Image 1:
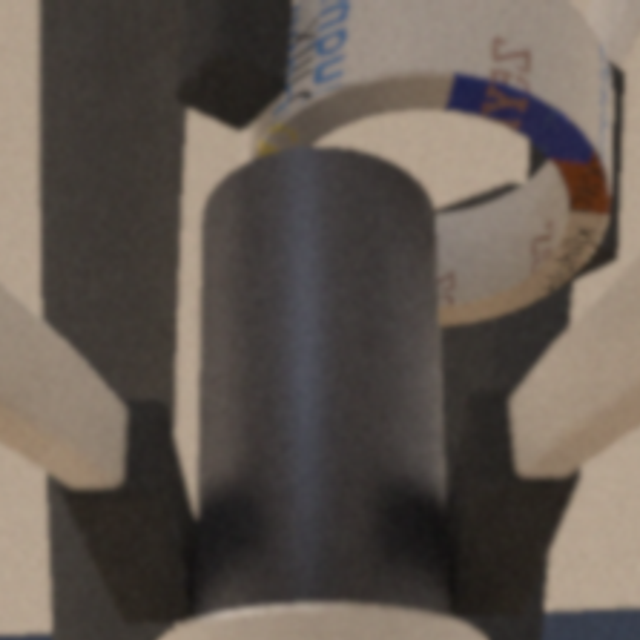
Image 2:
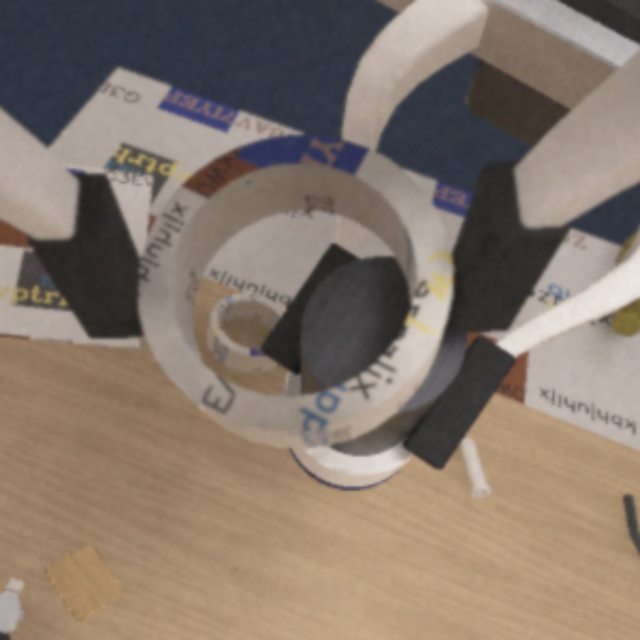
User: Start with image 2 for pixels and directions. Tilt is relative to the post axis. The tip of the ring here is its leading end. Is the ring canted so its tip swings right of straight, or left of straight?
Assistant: Right
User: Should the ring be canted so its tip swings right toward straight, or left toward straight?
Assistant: Left
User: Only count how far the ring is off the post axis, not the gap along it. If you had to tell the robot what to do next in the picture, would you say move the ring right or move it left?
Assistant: I'd say move it right.
